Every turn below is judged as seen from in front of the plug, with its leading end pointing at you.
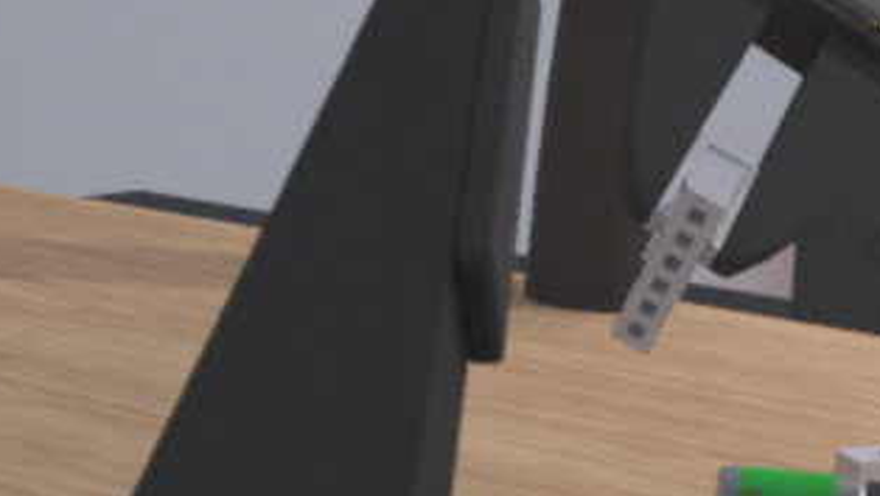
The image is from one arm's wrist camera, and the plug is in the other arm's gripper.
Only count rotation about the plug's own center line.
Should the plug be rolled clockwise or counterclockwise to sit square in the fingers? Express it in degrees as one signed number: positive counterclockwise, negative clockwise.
-5
